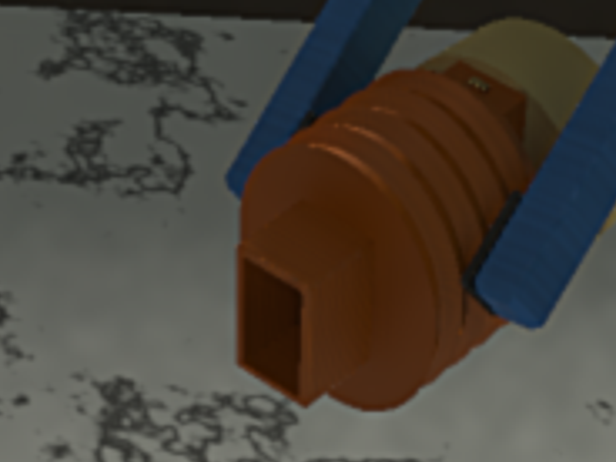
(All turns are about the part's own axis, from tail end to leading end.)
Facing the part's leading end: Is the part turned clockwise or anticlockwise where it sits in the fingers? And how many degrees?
9° clockwise

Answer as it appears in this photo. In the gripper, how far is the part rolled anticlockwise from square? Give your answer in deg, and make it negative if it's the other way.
-9
